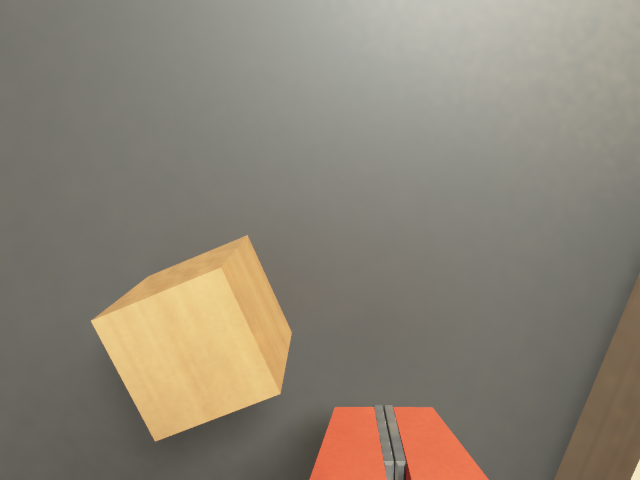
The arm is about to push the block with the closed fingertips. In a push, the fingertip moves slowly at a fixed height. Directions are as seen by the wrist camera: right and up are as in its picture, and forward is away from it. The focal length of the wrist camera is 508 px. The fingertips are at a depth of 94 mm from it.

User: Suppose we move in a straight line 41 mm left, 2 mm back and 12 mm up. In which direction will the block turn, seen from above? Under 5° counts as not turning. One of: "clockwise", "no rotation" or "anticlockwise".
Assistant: clockwise

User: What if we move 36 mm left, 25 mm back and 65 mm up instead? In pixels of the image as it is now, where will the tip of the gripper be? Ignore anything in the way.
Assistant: (136, 18)
